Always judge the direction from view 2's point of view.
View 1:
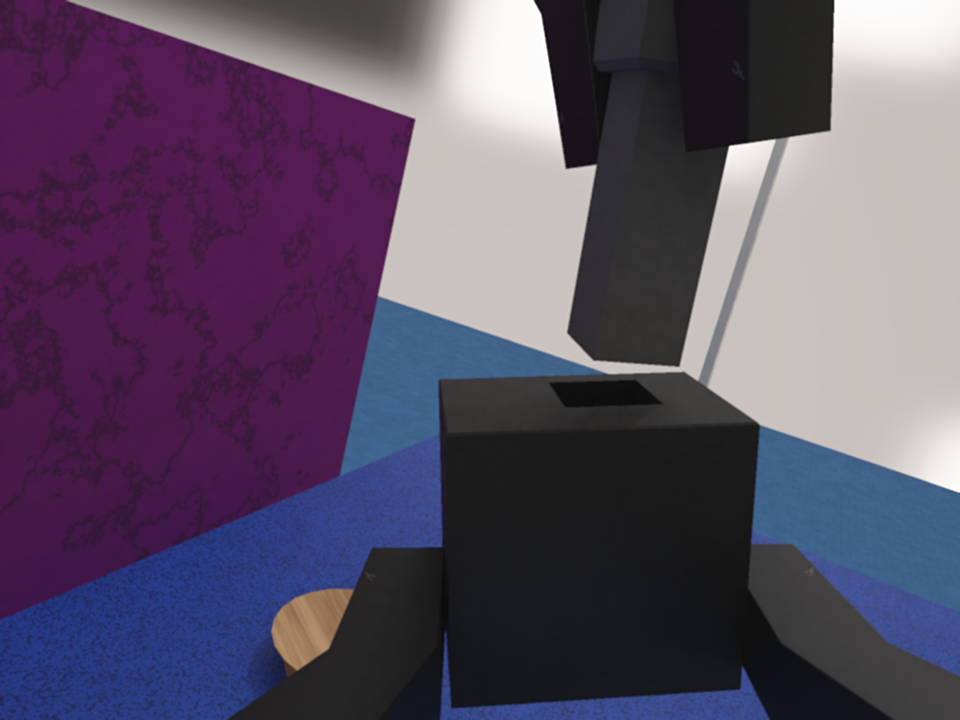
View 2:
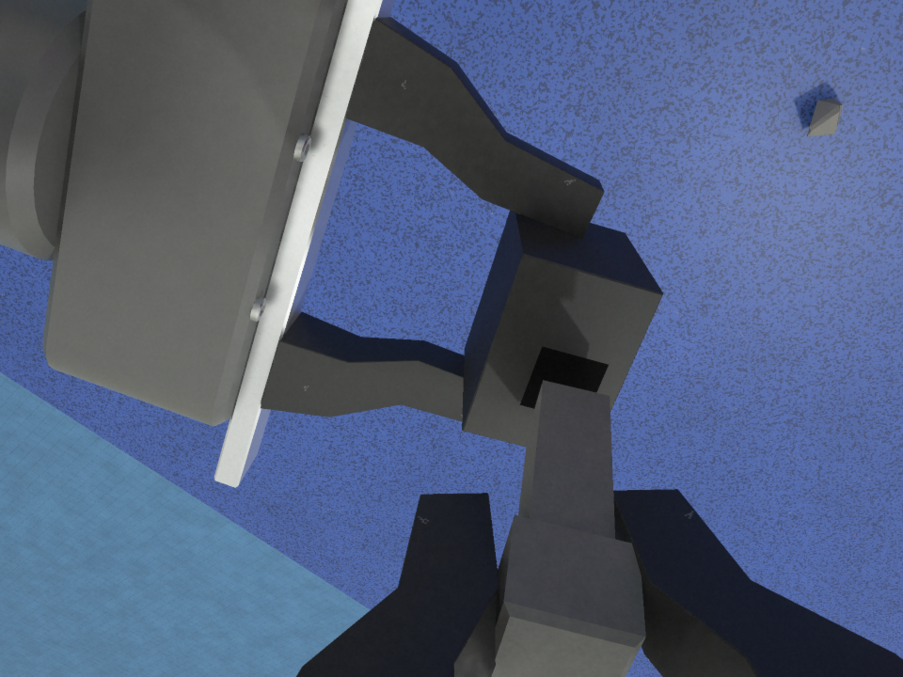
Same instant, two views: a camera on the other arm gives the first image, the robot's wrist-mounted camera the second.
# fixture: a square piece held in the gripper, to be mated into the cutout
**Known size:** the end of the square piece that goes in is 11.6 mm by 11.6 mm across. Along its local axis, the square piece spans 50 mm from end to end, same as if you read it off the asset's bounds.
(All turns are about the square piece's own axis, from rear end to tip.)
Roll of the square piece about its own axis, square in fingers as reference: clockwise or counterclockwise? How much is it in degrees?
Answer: 10° clockwise
